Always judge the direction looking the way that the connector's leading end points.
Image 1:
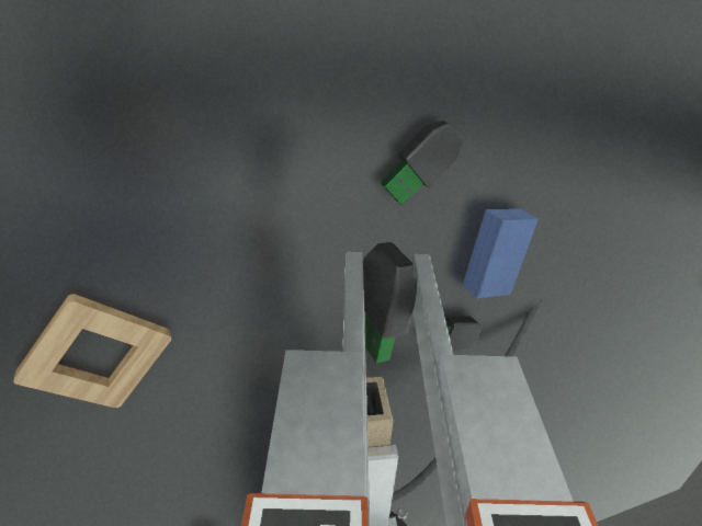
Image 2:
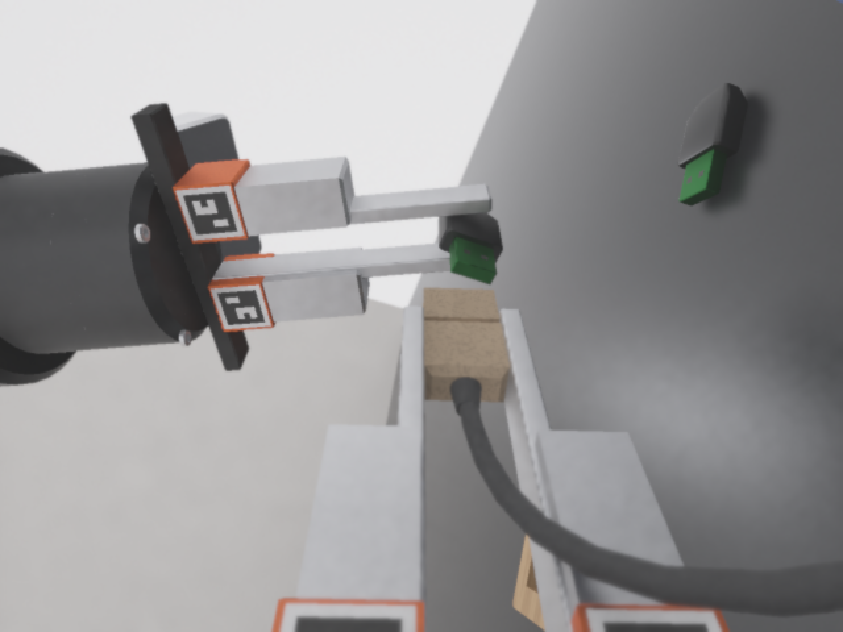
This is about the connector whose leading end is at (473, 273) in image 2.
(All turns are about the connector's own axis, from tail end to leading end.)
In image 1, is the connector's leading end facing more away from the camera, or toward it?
away
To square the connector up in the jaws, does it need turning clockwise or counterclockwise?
clockwise
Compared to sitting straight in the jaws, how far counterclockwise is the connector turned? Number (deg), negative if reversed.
+26.5
